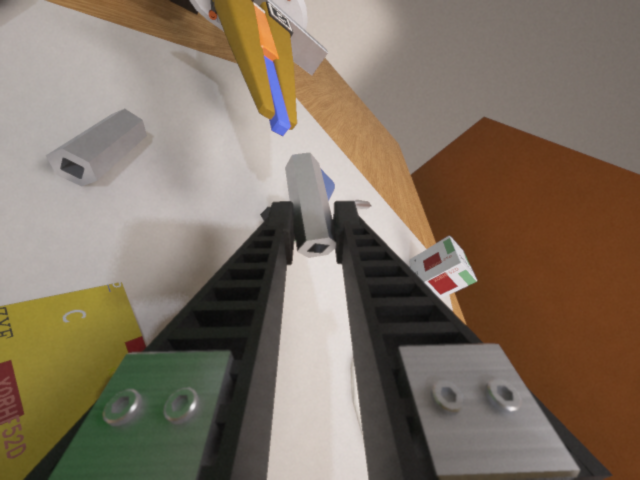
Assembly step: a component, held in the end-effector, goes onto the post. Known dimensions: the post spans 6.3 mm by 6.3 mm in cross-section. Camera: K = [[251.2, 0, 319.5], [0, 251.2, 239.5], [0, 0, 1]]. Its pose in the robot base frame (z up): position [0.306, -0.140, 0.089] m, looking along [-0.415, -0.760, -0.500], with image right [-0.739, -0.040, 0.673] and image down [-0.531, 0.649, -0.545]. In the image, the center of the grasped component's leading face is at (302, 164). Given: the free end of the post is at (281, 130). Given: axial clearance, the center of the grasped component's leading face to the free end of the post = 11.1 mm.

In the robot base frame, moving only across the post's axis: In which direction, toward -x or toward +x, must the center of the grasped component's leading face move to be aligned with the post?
+x

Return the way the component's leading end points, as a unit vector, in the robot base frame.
[0.38, -0.92, 0.11]

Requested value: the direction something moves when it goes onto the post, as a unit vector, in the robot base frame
[0.45, -0.89, 0.10]

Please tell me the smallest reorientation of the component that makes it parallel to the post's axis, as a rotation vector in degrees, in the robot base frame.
[0, 1, 5]

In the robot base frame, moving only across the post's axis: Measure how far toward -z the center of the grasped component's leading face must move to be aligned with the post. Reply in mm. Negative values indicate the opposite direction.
-3

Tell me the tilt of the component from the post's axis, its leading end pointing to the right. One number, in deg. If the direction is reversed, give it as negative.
3

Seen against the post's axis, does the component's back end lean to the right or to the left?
Left

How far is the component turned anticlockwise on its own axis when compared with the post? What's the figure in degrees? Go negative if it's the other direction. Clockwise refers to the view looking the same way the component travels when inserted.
11

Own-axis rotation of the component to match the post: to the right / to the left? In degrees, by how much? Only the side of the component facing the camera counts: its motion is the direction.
Right, 11 degrees

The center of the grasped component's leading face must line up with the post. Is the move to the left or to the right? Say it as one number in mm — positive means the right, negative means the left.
-5

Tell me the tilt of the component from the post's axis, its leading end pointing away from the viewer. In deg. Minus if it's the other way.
3

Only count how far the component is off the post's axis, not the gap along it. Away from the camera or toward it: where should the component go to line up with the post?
Toward it
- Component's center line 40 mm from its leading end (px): (316, 240)
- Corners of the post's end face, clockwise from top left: (279, 123), (289, 128), (283, 137), (273, 132)
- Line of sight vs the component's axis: 44 degrees
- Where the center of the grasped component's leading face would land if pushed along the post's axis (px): (297, 147)
